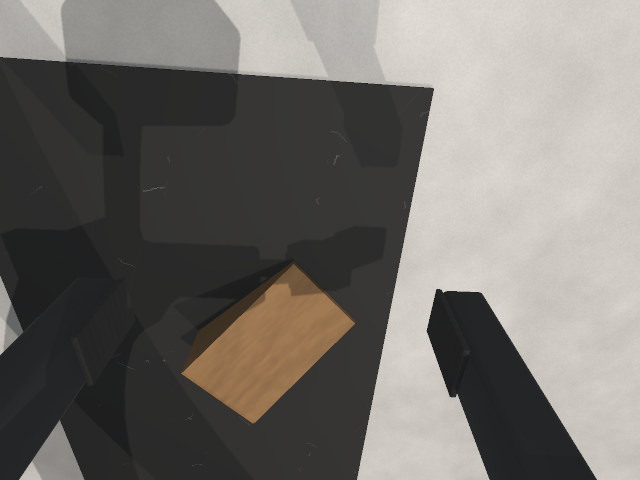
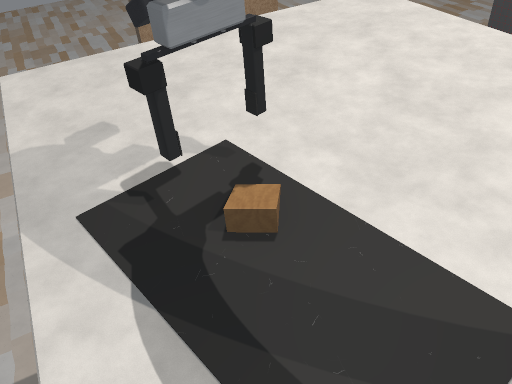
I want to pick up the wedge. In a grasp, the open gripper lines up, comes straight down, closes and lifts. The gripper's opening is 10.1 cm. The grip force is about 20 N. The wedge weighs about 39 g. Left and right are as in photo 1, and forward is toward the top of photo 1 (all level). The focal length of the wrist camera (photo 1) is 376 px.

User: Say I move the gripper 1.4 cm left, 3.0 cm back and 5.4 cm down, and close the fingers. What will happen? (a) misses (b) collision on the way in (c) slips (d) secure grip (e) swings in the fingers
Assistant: c
